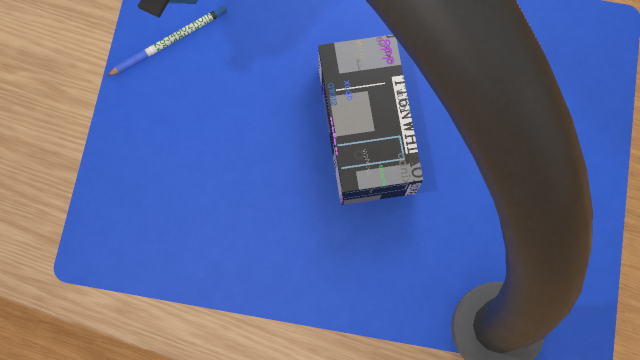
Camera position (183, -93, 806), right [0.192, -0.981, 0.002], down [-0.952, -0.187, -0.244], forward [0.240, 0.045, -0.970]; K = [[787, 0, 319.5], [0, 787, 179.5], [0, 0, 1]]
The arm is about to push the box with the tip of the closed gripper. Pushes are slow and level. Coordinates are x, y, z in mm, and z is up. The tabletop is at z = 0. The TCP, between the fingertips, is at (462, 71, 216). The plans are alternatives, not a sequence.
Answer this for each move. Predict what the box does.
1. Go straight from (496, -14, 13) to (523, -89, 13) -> It slides, and turns clockwise by about 35° (seen from above).
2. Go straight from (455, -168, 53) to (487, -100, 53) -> It slides, and turns counterclockwise by about 20° (seen from above).
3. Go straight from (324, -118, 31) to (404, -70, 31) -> It slides, and turns clockwise by about 20° (seen from above).
